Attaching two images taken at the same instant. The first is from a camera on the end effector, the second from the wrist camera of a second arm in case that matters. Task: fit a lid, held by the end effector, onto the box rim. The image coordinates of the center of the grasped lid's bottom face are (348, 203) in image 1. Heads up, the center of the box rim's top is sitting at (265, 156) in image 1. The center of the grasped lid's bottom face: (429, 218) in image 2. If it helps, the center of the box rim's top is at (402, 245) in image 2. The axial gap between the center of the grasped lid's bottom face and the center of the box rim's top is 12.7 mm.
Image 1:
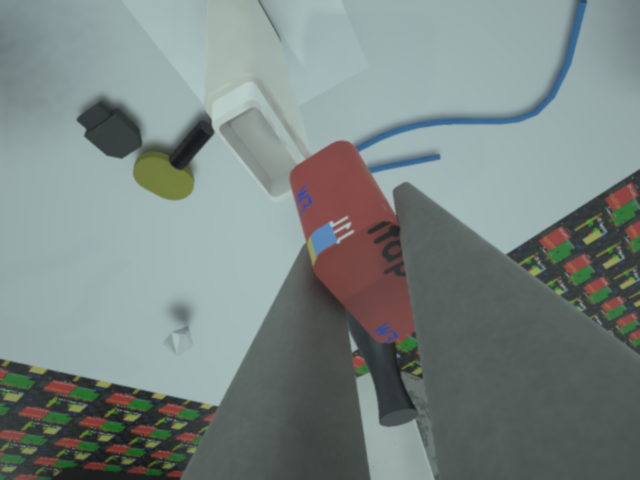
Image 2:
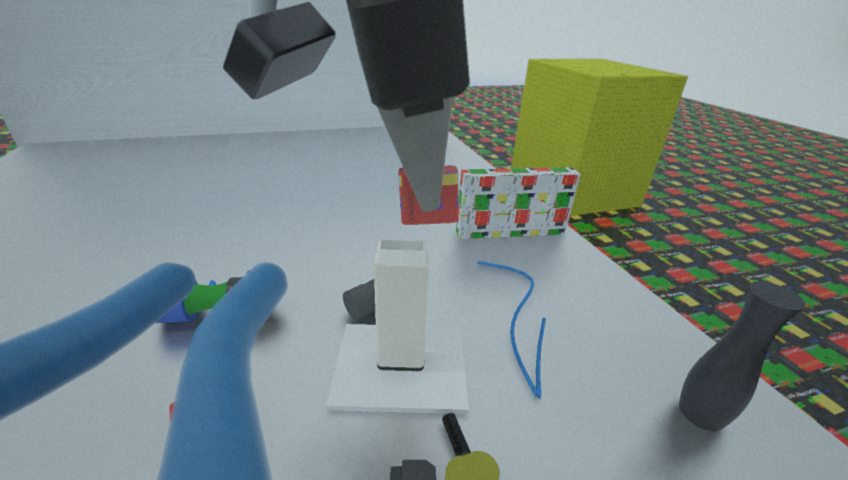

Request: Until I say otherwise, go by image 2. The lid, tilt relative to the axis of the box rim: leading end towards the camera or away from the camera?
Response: towards
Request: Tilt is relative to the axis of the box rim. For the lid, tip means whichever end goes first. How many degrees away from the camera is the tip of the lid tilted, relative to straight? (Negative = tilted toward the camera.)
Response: -3.9°
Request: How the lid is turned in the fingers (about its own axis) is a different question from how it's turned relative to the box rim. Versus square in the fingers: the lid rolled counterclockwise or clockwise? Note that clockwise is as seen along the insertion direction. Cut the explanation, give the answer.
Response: clockwise
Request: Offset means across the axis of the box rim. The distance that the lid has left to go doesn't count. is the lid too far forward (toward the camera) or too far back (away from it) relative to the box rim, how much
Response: too far back, 14.1 mm
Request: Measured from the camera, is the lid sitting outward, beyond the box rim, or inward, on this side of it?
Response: Outward
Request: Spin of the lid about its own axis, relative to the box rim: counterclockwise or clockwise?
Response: counterclockwise
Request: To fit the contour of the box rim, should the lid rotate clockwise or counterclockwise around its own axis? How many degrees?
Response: clockwise, 2.6°
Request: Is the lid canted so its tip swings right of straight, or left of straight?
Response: Right
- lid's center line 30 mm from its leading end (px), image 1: (382, 282)
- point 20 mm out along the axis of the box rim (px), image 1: (272, 204)
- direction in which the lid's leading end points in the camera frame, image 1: [-0.20, -0.63, 0.75]
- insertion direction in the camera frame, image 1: [-0.17, -0.70, 0.69]
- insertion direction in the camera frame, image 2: [-0.04, 0.85, 0.52]
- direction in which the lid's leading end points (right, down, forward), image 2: [0.03, 0.89, 0.46]
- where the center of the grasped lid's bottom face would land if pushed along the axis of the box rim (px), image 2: (428, 235)
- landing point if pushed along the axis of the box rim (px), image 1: (338, 175)
